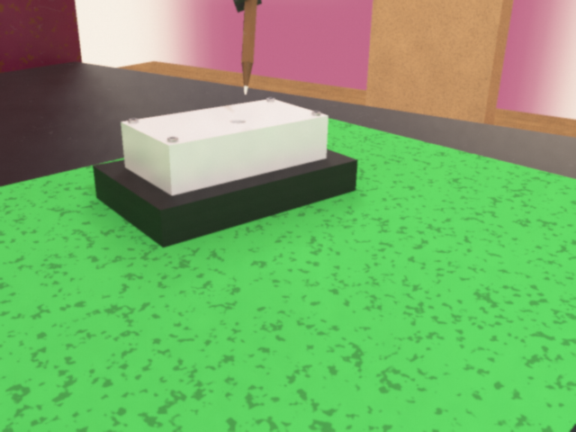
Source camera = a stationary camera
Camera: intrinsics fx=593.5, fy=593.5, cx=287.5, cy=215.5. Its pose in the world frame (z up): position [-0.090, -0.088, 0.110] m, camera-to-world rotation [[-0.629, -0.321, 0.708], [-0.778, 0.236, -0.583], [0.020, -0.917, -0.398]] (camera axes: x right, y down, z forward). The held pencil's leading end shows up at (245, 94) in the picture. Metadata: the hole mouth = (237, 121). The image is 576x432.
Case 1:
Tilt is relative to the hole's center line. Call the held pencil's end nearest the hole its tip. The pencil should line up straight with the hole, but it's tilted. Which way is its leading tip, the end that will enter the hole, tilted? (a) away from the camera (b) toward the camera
b
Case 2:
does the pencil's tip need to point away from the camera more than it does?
yes
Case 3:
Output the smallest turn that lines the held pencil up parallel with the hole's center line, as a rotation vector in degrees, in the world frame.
[-17, -17, 0]
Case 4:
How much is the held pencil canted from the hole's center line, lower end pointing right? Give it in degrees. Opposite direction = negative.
-4
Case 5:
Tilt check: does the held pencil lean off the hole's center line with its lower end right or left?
left
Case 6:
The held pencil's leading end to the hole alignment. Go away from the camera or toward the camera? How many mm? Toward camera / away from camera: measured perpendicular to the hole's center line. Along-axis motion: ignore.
Can't tell exactly from this view: probably between 12.0 mm toward and 2.0 mm toward. I'd look again from closer, or from another side.
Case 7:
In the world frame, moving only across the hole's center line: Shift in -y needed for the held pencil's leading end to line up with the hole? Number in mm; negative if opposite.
-6.9
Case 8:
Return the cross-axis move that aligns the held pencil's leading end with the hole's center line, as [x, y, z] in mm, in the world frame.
[-1.7, 6.9, 0.0]
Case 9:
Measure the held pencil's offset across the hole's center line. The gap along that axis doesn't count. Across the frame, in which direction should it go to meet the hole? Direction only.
left
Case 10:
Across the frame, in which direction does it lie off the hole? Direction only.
right
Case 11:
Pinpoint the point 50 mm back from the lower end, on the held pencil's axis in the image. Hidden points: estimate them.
(250, 12)
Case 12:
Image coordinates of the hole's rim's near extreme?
(237, 123)
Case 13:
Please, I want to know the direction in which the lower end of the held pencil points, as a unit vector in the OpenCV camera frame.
[-0.06, 1.00, -0.02]
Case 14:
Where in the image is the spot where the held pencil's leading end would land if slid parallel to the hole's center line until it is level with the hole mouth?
(245, 119)
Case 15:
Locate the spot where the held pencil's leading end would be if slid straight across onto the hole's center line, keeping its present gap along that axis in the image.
(237, 96)
